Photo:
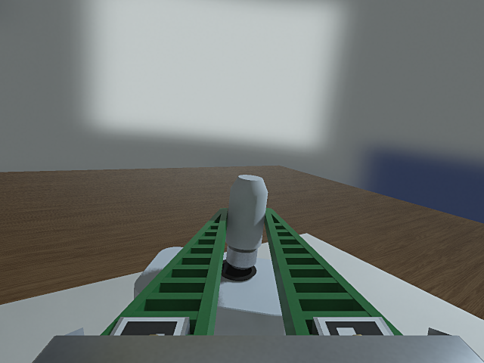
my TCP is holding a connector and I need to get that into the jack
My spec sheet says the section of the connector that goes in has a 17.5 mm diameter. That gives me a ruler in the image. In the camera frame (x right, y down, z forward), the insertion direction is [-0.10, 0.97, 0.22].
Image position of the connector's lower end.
(240, 264)
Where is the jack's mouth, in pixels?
(236, 268)
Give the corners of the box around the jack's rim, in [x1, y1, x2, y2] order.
[220, 260, 251, 276]
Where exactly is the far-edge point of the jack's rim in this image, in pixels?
(237, 261)
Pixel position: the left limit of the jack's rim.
(221, 266)
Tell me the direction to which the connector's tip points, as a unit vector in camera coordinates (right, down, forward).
[-0.10, 0.97, 0.22]
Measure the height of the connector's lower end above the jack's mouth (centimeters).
0.31
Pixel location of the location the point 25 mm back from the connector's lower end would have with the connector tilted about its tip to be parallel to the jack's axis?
(245, 223)
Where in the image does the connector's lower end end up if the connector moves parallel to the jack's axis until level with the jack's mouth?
(240, 268)
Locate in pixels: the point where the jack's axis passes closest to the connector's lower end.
(236, 263)
